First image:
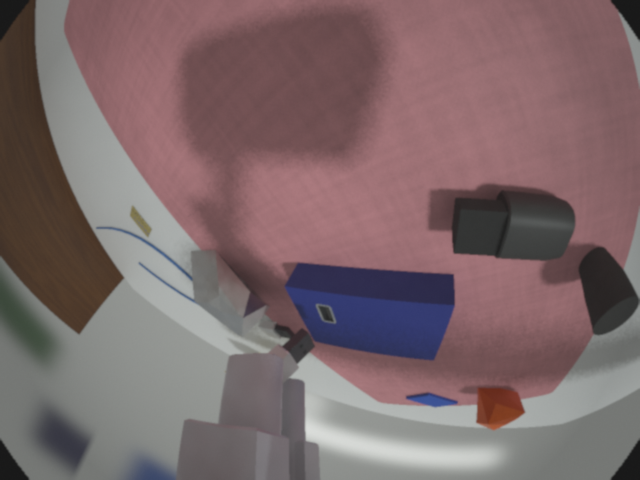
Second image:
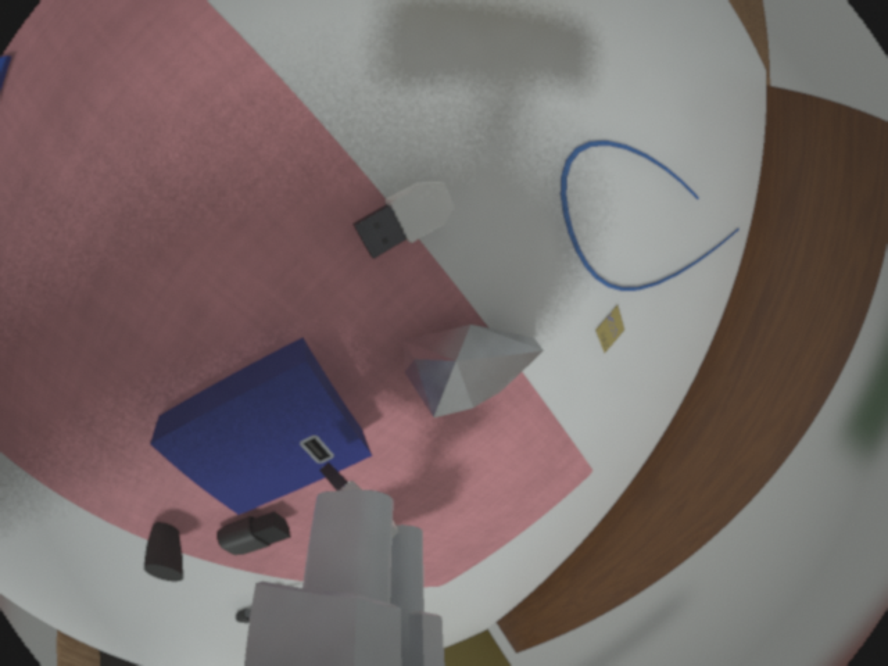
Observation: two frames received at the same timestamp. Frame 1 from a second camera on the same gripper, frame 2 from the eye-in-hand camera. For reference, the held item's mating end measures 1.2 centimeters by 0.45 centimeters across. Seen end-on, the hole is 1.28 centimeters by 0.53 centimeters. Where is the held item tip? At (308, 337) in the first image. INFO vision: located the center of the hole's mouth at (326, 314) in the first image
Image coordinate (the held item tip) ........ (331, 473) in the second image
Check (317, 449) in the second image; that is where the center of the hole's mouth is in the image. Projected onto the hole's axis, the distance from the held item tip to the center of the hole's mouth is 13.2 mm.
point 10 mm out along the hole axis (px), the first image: (318, 332)
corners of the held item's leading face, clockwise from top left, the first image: (301, 327), (309, 332), (315, 346), (308, 341)
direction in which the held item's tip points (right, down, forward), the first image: [0.67, -0.52, 0.53]
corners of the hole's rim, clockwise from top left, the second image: (302, 443), (314, 437), (331, 456), (319, 461)
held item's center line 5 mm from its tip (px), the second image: (339, 482)
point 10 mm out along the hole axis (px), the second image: (321, 470)
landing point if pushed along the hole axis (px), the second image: (325, 445)
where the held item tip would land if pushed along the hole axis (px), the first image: (319, 313)
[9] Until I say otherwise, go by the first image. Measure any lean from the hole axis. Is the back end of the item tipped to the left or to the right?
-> left
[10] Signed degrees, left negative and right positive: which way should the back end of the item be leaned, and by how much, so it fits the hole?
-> +21°
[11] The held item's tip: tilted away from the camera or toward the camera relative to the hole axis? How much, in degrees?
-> toward, 6°
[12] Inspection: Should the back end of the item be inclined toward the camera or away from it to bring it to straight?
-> The back end should be inclined 6° toward the camera.
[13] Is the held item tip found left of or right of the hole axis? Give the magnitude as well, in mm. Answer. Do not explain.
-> left, 3.1 mm
